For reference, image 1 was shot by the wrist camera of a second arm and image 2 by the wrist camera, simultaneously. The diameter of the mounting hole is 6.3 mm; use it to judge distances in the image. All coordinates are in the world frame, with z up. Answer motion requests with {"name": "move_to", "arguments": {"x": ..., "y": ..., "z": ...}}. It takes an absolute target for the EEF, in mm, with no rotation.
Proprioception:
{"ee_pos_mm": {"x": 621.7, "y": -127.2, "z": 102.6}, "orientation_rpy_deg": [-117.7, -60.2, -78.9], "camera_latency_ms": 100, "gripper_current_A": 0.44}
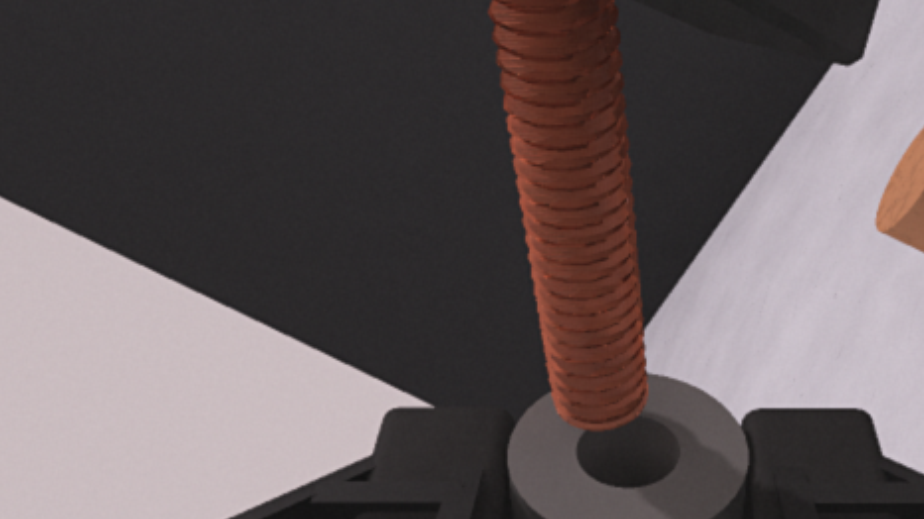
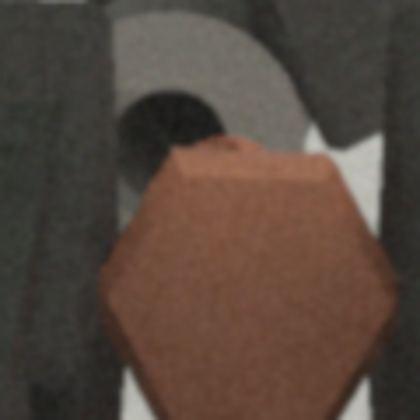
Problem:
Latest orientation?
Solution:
[-117.7, -60.2, -78.9]
